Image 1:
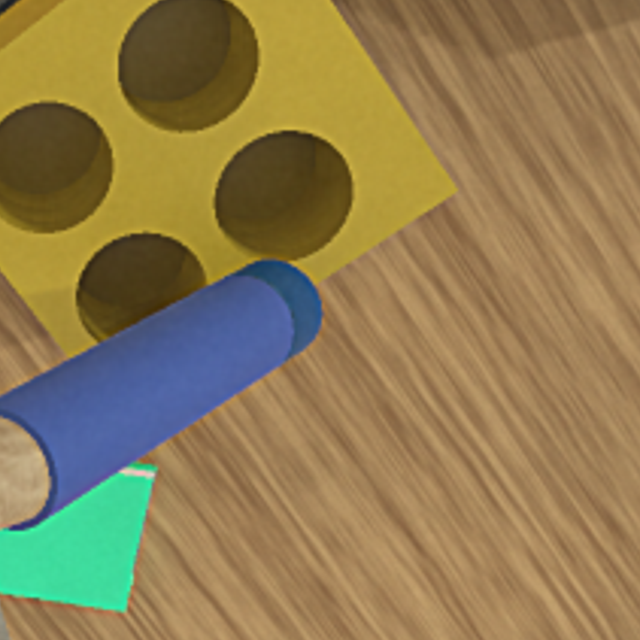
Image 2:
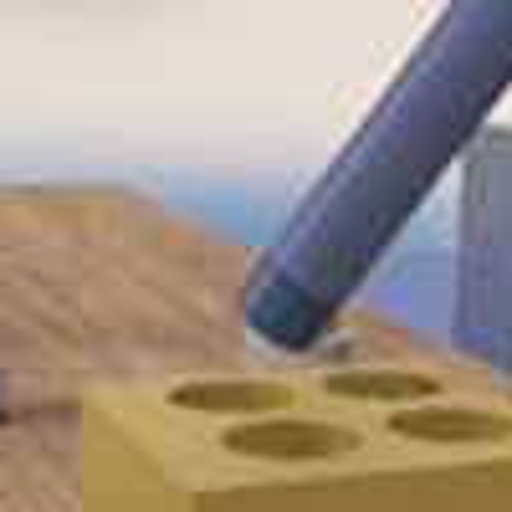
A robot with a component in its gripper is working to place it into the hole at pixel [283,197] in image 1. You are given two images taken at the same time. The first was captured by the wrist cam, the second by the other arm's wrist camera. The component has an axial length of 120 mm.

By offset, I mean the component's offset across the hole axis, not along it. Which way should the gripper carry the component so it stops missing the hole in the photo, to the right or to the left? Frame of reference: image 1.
It should carry it to the right.
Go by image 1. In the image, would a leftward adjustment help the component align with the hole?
No
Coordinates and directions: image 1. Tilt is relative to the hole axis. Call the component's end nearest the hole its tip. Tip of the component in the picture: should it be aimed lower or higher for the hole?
lower
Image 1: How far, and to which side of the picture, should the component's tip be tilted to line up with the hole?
35° to the left
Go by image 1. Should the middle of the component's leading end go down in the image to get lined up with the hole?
no
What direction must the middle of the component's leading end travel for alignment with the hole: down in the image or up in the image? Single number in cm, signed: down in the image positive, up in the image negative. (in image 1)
-1.7
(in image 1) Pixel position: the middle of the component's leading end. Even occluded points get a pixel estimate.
[275, 307]
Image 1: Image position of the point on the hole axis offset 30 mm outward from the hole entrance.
[320, 244]
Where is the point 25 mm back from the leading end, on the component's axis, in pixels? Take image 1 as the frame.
[205, 348]
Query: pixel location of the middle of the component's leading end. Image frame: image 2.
[269, 326]
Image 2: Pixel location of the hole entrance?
[232, 396]
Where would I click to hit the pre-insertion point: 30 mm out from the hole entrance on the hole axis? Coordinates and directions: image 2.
[233, 227]
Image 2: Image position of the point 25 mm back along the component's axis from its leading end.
[347, 221]
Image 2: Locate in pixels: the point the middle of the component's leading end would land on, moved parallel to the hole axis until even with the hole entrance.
[268, 376]
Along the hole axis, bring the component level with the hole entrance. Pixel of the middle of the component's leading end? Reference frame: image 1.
[265, 291]
